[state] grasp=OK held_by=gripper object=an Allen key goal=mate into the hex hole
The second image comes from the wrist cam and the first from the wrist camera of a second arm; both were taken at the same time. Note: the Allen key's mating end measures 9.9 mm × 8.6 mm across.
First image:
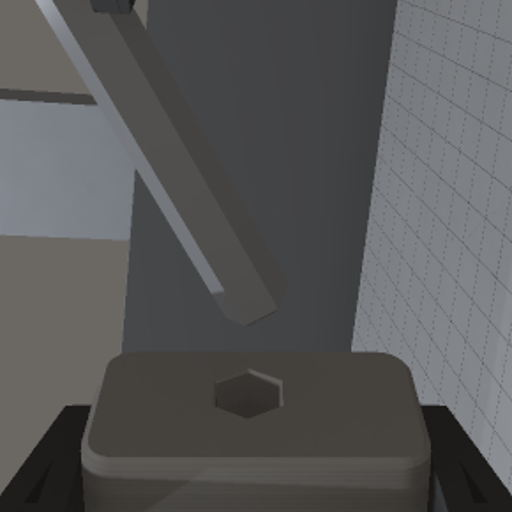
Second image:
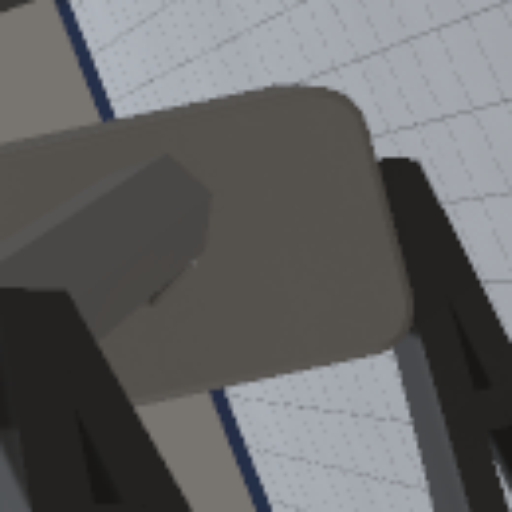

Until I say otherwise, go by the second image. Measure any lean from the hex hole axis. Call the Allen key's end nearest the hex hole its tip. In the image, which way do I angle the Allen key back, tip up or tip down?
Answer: Tip down

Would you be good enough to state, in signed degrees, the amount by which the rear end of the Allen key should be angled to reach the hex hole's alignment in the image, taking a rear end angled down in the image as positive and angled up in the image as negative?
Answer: -8°

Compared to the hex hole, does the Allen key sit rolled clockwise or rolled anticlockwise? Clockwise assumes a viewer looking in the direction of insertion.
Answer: Clockwise

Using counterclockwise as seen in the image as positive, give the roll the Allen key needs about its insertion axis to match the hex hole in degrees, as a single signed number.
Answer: 22

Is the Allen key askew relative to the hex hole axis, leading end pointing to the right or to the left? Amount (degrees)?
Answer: 25 degrees right

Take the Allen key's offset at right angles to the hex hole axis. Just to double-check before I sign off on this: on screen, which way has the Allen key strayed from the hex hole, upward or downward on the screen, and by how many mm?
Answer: Upward, 4.3 mm

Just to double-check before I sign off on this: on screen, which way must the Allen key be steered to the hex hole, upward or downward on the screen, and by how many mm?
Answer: Downward, 4.3 mm

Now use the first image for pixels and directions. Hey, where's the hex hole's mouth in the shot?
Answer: (247, 392)

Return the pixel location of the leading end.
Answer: (259, 304)

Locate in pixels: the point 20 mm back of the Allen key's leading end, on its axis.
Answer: (191, 188)

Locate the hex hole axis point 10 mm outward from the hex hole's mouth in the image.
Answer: (247, 329)

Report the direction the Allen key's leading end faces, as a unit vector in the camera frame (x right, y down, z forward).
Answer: [0.44, 0.84, 0.32]

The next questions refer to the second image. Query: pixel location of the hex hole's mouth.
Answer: (137, 246)

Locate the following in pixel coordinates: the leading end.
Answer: (162, 207)

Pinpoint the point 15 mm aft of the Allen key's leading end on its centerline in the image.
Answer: (108, 247)

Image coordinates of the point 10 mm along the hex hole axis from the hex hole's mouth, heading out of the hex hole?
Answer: (153, 257)

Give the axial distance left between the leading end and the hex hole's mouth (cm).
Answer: 1.14

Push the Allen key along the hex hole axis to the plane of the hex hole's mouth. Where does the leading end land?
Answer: (144, 198)

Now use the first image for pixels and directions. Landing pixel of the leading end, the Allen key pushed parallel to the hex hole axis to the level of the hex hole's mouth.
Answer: (259, 374)

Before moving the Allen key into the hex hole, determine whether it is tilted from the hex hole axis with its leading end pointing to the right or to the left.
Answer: Right

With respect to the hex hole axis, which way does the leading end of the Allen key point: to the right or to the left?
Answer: Right

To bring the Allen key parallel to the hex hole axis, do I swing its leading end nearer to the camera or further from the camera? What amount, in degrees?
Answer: 3 degrees nearer

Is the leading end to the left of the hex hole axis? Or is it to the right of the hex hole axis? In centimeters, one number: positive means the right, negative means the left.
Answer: 0.16

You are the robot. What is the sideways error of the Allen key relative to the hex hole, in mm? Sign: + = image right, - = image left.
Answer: +1.6 mm
